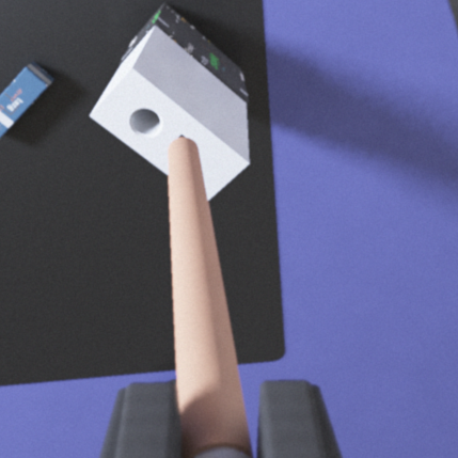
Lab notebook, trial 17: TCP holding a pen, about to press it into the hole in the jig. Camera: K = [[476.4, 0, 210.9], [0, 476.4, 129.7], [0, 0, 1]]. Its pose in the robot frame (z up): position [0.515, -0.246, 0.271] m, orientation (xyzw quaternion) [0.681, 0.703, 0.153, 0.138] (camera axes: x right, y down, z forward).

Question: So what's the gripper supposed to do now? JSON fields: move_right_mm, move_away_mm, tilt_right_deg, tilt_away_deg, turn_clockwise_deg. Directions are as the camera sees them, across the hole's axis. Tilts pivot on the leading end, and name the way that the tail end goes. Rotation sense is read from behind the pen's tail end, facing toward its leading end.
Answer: {"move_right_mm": -13.2, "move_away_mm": 6.3, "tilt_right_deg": -7, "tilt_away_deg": 6, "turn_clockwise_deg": 0}

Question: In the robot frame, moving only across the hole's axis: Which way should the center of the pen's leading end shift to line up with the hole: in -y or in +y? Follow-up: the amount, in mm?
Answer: 14.3 mm -y

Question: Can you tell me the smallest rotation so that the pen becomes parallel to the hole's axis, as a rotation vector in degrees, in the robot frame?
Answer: [8, 4, 0]

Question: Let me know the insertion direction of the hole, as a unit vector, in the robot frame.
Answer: [-0.07, 0.05, -1.00]

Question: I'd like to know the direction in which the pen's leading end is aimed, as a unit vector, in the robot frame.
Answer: [0.00, -0.09, -1.00]
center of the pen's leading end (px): (181, 135)
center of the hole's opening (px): (146, 122)
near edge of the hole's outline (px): (149, 110)
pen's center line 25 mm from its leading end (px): (185, 170)
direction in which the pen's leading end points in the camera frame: [-0.10, -0.40, 0.91]
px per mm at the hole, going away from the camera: 2.4
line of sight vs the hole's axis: 28.4 degrees
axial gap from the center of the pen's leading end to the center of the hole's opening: 13.3 mm
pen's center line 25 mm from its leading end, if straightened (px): (173, 175)
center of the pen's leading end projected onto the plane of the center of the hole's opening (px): (185, 118)
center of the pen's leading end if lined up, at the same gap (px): (139, 140)
